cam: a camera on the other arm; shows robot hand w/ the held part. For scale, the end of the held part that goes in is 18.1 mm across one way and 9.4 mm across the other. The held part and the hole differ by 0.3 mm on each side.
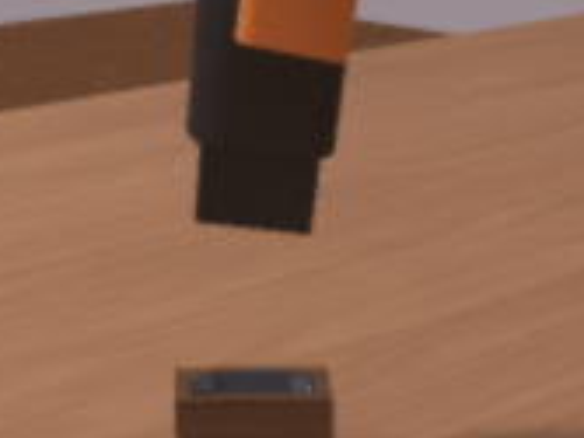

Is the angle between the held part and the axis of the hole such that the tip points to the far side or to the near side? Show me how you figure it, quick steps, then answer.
If it were straight, the held part would be seen about 77° from end-on
It's seen about 62° from end-on
Its back end leans 77 - 62 = 15° to the near side, so its tip points to the far side
=> far side
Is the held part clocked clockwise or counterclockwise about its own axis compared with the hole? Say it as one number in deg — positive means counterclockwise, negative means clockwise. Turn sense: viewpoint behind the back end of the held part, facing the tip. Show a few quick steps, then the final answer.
Across its tip, its midline runs from [194, 208] to [309, 221]
Matched to the hole, that would run from [194, 208] to [309, 221]
So it's rolled about 0°
=> 0
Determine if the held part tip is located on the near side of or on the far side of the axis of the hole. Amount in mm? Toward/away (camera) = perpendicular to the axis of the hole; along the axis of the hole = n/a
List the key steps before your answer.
Tip at [252, 214], hole at [252, 382]
Gap along the axis ≈ 26.3 mm
Pushed straight in, it lands at [256, 378]
Its miss has a component of 4.8 px to the far side
Scale that way ≈ 1.97 px/mm
Offset = 4.8 / 1.97 = 2.4 mm
=> 2.4 mm to the far side
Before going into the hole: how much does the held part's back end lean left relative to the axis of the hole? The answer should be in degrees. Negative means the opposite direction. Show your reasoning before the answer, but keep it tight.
Tip at [252, 214]
20 mm back along its center line: [265, 91]
If it were straight, that would be at [249, 79]
The difference has a component of 15.6 px right
At about 6.68 px/mm, that's 15.6 / 6.68 = 2.3 mm
Its back end leans asin(2.3 / 20) = 7° that way, so its tip points left
=> -7
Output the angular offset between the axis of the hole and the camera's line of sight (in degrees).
72
